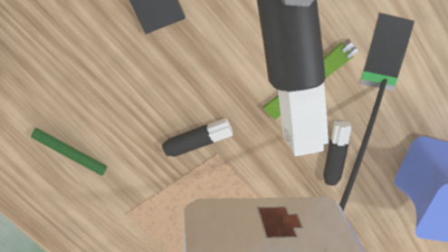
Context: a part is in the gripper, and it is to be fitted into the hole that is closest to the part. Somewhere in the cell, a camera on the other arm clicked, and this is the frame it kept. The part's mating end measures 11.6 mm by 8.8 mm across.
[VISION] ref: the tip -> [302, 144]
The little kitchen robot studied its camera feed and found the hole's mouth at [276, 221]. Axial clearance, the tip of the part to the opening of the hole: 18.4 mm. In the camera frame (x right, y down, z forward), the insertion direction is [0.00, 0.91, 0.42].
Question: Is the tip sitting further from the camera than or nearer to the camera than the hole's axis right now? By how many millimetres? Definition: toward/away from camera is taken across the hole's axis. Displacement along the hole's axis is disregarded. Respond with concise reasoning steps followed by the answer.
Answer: Tip at [302, 144], hole at [276, 221]
Gap along the axis ≈ 18.4 mm
Pushed straight in, it lands at [291, 210]
Its miss has a component of 13.7 px further from the camera
Scale that way ≈ 2.32 px/mm
Offset = 13.7 / 2.32 = 5.9 mm
Answer: Further, 5.9 mm
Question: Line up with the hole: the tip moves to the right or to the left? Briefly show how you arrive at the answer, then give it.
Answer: Tip at [302, 144], hole at [276, 221]
Gap along the axis ≈ 18.4 mm
Pushed straight in, it lands at [291, 210]
Its miss has a component of 12.9 px to the right
Scale that way ≈ 4.04 px/mm
Offset = 12.9 / 4.04 = 3.2 mm
Answer: Left
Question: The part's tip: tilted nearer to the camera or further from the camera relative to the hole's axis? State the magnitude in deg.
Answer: 0 deg
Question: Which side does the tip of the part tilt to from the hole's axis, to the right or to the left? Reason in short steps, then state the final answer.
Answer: Tip at [302, 144]
30 mm back along its center line: [288, 13]
If it were straight, that would be at [318, 13]
The difference has a component of 30.0 px to the left
At about 4.74 px/mm, that's 30.0 / 4.74 = 6.3 mm
Its back end leans asin(6.3 / 30) = 12° that way, so its tip points to the right
Answer: Right
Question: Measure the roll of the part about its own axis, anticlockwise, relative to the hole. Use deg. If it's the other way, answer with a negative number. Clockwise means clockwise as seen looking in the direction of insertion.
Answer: 0
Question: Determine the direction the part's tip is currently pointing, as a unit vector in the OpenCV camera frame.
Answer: [0.19, 0.92, 0.34]
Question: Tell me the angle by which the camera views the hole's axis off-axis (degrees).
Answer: 55 deg
